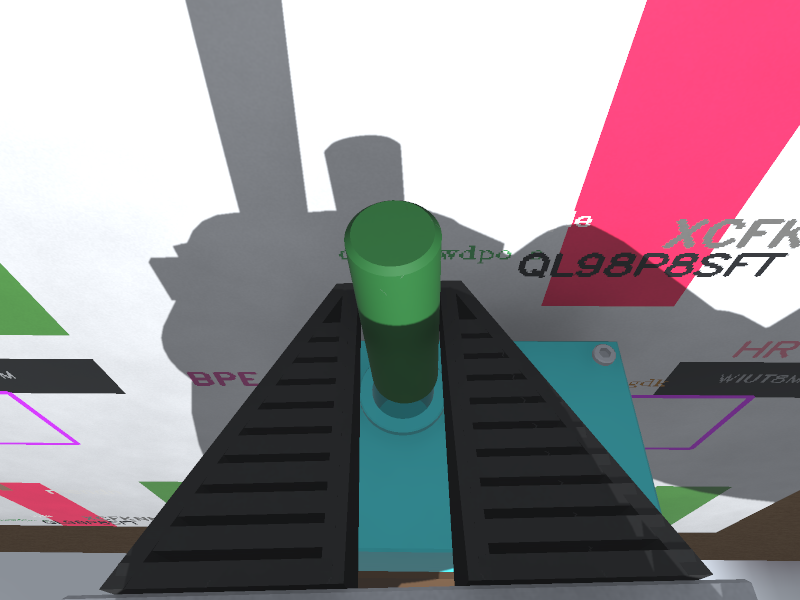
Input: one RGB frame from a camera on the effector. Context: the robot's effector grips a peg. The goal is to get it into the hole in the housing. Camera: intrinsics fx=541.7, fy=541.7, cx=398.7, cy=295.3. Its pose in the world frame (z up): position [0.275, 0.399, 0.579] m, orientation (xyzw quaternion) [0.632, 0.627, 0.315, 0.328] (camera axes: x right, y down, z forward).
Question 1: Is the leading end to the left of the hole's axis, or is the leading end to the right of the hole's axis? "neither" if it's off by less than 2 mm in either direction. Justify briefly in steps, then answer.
Leading end at x=405, y=374, hole at x=403, y=389
Gap along the axis ≈ 15.9 mm
Pushed straight in, it lands at x=405, y=401
Its miss has a component of 2.3 px right
Scale that way ≈ 3.63 px/mm
Offset = 2.3 / 3.63 = 0.6 mm
Answer: neither
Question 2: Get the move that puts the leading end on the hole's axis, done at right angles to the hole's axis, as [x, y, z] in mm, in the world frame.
[0.0, -0.7, -3.6]
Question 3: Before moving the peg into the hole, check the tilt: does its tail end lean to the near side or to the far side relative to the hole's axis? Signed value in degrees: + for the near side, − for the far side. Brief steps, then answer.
If it were straight, the peg would be seen about 28° from end-on
It's seen about 25° from end-on
Its tail end leans 28 - 25 = 3° to the near side, so its leading end points to the far side
Answer: +3
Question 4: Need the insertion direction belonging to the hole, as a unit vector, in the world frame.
[1.00, 0.00, 0.00]
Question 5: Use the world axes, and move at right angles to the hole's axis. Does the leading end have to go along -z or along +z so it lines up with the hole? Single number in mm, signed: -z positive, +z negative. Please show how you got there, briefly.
Move right ≈ -0.6 mm, along [0.00, 1.00, -0.02]
Move to the far side ≈ 3.6 mm, along [0.00, -0.02, -1.00]
z: -0.6 × -0.02 + 3.6 × -1.0 = -3.6 mm
Answer: +3.6
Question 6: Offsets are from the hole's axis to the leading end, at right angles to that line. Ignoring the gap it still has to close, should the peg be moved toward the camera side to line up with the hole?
No
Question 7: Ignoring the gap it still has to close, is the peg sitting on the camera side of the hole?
Yes
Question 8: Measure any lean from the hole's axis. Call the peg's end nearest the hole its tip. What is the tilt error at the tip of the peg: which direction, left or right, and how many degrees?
Right, 2°
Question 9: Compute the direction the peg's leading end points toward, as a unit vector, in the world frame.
[1.00, 0.03, -0.05]
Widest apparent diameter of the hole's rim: 62 px
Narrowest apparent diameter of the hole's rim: 56 px
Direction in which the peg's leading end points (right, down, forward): [0.05, 0.55, 0.84]
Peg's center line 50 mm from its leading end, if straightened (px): x=403, y=240
